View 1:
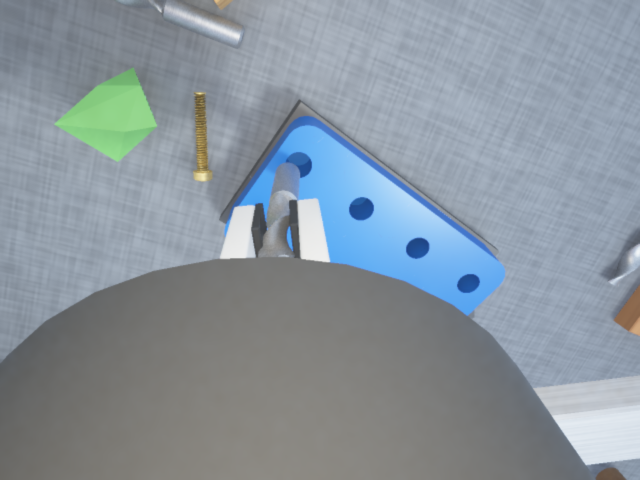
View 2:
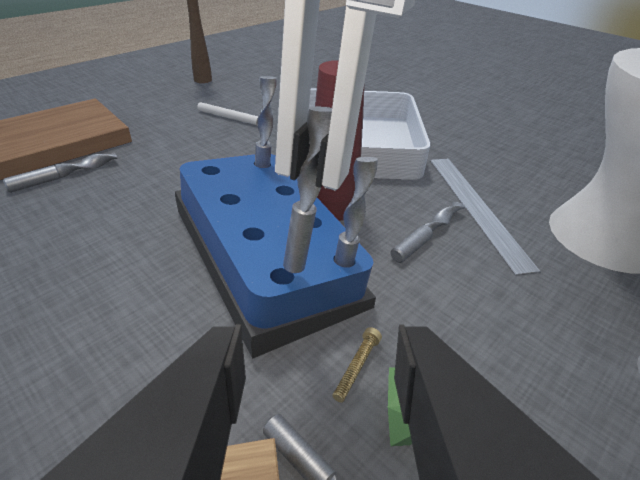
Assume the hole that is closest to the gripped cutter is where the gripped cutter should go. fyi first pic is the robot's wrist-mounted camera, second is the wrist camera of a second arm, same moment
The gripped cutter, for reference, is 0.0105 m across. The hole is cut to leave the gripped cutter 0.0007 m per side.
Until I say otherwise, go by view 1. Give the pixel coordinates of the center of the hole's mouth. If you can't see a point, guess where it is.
[298, 165]

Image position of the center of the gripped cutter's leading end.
[287, 173]

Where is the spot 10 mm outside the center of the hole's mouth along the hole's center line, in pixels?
[298, 172]

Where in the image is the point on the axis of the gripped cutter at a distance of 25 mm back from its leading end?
[284, 195]

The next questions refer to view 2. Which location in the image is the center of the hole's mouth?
[282, 276]

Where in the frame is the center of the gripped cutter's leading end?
[293, 267]

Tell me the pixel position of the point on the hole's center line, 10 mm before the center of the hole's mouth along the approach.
[283, 260]

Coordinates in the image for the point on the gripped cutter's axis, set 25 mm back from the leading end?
[301, 224]

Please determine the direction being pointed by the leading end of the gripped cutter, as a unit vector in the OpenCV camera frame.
[-0.17, 0.79, 0.59]

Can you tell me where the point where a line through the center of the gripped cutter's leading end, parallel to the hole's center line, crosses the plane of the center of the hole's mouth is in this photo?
[292, 278]

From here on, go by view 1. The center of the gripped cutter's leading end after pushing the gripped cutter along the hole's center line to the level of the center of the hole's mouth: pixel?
[288, 168]

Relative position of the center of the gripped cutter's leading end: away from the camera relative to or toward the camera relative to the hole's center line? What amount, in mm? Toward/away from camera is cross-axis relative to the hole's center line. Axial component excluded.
1.7 mm away

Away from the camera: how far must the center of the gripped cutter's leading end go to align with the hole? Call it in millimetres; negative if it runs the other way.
-1.7

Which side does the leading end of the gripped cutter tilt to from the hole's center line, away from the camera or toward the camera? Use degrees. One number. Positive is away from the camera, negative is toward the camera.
-1

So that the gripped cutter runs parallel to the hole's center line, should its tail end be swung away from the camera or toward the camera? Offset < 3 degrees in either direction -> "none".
none

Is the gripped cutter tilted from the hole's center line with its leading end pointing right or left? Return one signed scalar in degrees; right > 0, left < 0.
2

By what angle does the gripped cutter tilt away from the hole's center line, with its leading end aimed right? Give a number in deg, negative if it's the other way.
2

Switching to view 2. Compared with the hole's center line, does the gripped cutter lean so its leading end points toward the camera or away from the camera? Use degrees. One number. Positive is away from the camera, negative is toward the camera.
0
